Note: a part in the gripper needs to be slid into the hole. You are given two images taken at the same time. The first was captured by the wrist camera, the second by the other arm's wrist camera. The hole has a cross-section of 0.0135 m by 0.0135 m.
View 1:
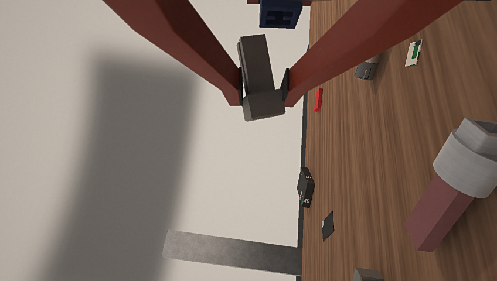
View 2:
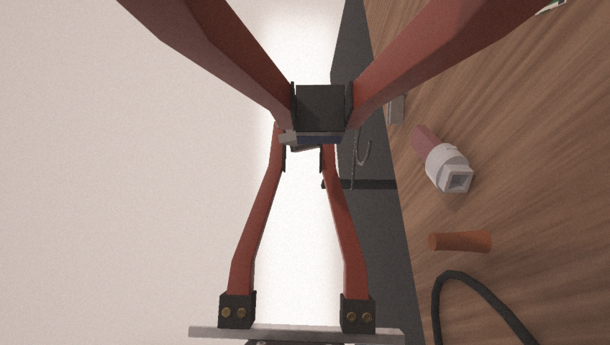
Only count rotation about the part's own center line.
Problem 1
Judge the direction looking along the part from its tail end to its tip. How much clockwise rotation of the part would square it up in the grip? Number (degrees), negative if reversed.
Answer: -12.7
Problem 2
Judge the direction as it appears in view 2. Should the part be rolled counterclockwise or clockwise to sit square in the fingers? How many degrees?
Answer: 12.7 degrees clockwise
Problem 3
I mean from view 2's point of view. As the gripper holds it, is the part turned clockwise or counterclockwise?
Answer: counterclockwise
